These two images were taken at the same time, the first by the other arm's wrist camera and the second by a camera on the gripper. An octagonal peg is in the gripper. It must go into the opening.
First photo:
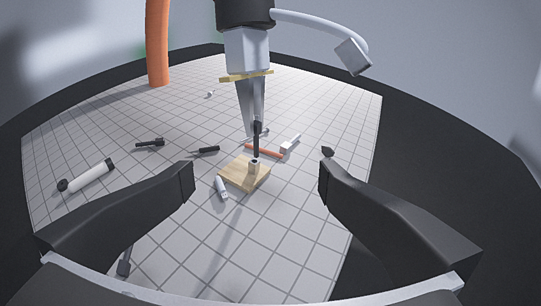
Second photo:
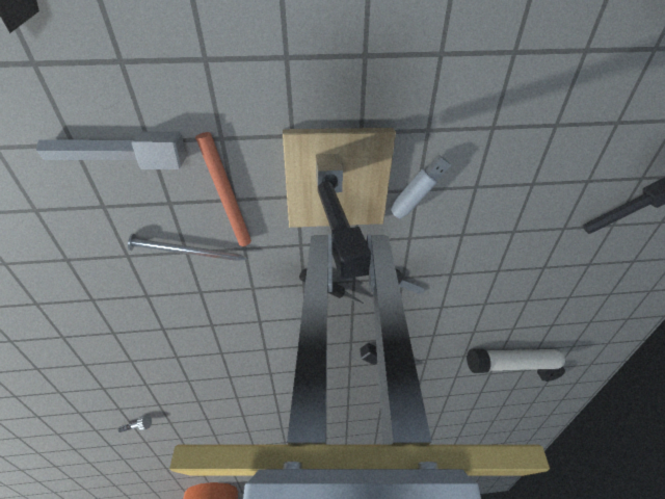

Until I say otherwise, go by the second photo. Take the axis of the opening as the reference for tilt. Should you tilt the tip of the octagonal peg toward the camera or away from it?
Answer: away

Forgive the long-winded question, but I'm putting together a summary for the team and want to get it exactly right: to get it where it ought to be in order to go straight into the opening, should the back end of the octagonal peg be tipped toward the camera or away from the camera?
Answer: Toward

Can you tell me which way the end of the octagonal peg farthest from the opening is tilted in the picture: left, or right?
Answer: Right

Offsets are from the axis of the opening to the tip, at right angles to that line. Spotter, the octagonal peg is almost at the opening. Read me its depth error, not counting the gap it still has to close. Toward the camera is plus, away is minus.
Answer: +1.3 mm

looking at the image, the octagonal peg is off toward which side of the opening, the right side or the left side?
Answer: the left side

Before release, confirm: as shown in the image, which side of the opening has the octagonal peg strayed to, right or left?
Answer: Left
